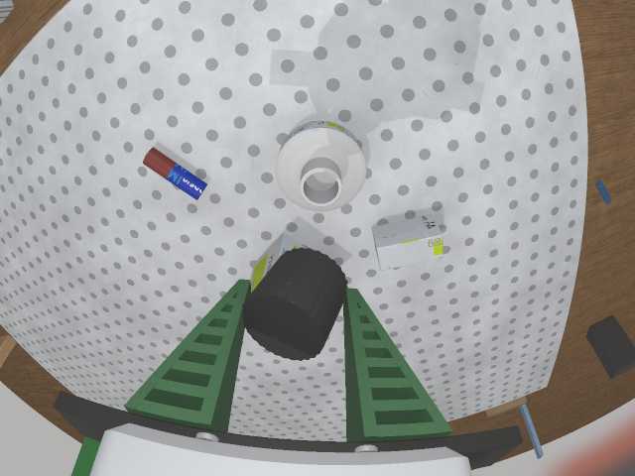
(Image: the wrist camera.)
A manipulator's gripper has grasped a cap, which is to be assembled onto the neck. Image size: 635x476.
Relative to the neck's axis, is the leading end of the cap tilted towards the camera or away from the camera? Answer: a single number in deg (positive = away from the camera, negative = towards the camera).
+1.8

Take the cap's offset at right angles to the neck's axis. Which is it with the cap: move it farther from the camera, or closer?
Move it closer to the camera, 3.8 mm.

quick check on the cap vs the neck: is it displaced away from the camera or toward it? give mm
away from the camera, 3.8 mm

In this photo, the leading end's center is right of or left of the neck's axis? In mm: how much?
4.0 mm left

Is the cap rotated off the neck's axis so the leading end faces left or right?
right

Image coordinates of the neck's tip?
(320, 188)

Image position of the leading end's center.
(310, 280)

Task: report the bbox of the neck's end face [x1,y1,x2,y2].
[300, 169, 341, 206]

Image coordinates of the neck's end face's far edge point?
(320, 206)

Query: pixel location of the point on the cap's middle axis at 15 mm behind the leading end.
(295, 305)

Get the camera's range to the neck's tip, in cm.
19.2 cm

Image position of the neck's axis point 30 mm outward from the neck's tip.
(321, 213)

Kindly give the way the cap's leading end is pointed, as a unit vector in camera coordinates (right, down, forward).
[0.34, -0.48, 0.81]

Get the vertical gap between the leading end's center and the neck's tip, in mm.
76.0

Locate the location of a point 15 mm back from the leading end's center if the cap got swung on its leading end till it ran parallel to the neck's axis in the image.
(309, 308)

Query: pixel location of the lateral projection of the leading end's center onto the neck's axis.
(321, 273)

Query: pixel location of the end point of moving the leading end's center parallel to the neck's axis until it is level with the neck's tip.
(313, 194)
